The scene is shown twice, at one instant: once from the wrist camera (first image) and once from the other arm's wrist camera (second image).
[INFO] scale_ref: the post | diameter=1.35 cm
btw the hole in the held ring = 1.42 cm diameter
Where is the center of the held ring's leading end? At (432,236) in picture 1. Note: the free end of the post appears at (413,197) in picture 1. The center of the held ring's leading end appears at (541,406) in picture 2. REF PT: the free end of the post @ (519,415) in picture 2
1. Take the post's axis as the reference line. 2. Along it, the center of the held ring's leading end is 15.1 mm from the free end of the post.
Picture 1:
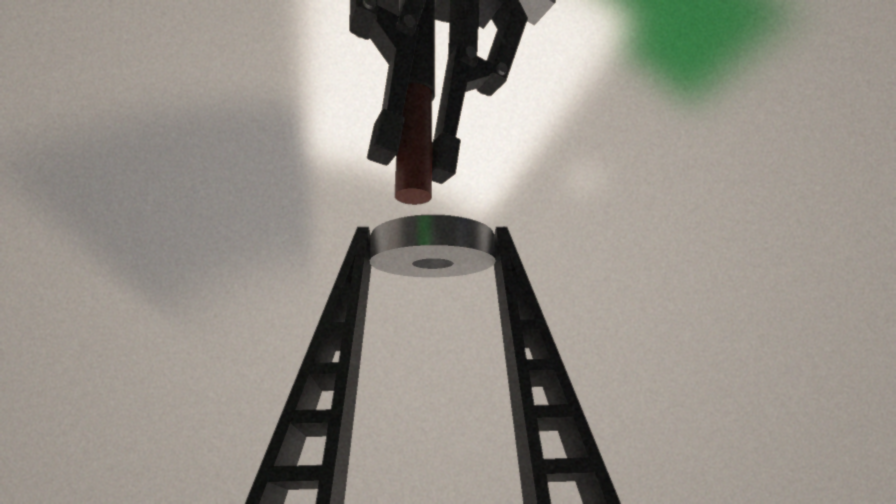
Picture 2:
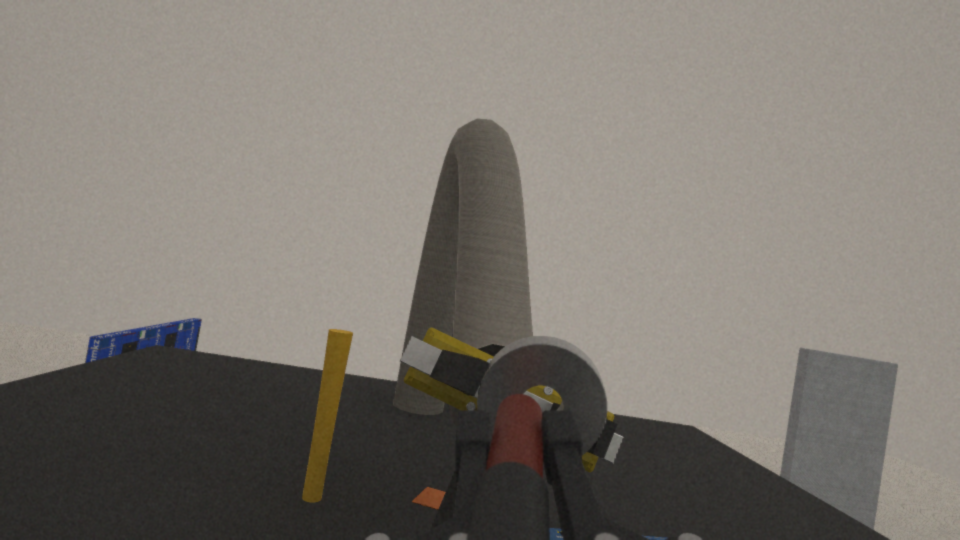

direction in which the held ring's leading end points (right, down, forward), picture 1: [-0.02, -0.96, 0.28]
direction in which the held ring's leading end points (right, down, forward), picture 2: [-0.12, 0.13, -0.98]
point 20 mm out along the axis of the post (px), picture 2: (521,392)
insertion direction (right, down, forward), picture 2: [-0.11, 0.12, -0.99]
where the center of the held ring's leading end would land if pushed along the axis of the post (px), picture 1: (433,197)
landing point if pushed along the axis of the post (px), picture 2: (541,425)
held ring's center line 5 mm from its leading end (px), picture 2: (541,400)
